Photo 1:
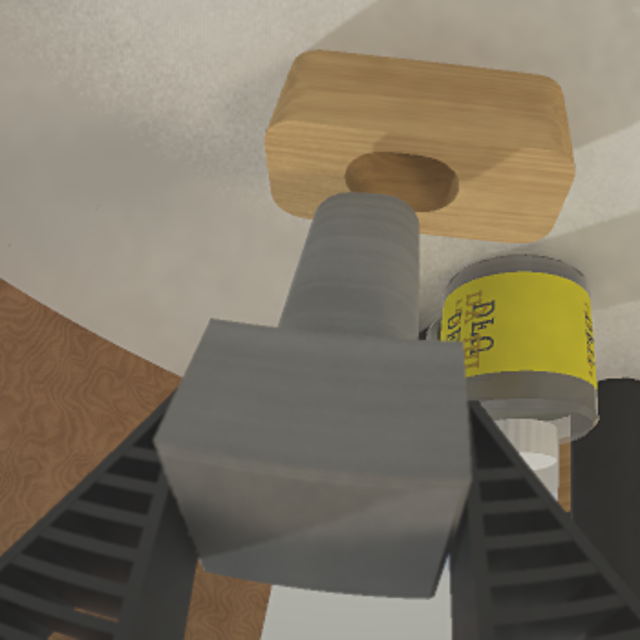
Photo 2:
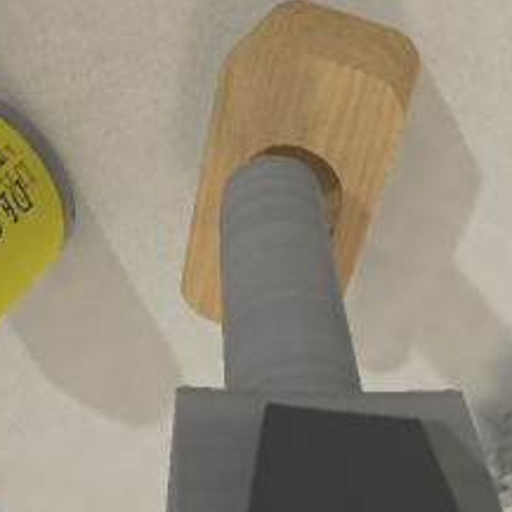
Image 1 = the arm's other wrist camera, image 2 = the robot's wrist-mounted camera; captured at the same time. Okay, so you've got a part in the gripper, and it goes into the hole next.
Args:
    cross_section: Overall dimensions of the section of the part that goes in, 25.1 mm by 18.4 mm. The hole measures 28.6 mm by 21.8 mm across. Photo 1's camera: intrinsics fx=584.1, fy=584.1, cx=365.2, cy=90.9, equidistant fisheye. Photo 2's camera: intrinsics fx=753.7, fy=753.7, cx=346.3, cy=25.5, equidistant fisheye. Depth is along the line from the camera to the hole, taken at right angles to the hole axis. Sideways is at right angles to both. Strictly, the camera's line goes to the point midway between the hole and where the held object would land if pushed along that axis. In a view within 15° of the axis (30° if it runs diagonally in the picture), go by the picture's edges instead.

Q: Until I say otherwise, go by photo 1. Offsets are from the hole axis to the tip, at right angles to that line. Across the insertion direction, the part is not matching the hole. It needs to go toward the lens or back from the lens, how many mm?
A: Toward the lens, 1.9 mm.
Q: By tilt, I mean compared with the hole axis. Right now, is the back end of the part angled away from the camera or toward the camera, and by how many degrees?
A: Toward the camera, 22 degrees
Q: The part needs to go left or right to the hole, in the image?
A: Right
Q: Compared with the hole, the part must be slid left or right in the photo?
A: Right
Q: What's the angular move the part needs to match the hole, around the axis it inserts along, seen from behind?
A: 2 degrees clockwise
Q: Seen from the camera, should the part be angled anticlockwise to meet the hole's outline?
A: No
